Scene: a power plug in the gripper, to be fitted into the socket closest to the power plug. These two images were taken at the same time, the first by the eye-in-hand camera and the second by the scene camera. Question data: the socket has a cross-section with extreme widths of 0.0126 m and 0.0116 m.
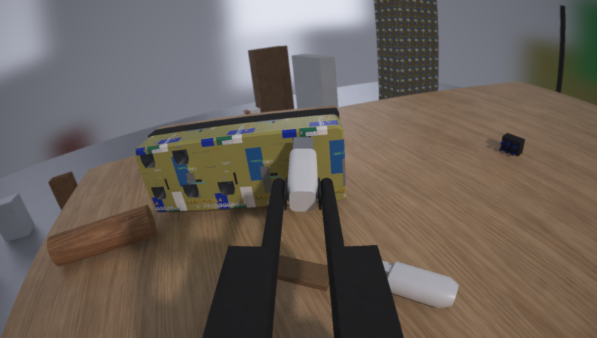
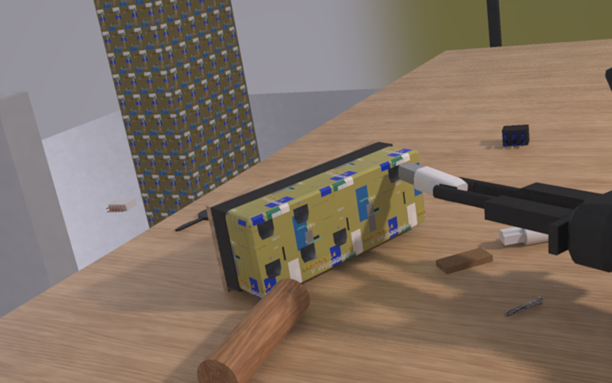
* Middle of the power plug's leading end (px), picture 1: [303, 144]
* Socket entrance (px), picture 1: [302, 144]
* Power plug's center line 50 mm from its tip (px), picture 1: [302, 195]
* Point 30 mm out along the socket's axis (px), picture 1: [302, 164]
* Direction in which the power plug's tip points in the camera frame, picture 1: [0.02, -0.57, 0.82]
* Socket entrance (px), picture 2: [394, 174]
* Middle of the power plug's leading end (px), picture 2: [404, 171]
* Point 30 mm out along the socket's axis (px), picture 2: [424, 180]
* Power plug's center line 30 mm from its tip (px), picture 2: [434, 182]
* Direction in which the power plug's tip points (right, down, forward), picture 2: [-0.61, -0.30, 0.73]
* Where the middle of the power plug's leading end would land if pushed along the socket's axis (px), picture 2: [394, 169]
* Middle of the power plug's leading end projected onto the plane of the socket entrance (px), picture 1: [303, 139]

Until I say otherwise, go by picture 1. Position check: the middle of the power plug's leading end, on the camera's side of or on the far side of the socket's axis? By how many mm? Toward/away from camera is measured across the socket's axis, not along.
Camera's side, 4 mm

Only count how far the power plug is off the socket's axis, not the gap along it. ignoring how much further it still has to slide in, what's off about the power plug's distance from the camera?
it's too close

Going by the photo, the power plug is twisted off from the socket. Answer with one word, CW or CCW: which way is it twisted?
CW

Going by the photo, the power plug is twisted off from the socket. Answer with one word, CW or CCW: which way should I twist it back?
CCW

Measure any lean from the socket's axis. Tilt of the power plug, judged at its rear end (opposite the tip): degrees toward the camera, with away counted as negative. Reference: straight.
-8°

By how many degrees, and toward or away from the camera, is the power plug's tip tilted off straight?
8 degrees, toward the camera.

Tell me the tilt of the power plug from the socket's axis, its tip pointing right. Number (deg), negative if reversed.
+1

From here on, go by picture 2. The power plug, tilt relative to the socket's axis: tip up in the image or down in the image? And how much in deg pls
Up, 8°

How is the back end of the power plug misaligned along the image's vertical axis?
Tilted down
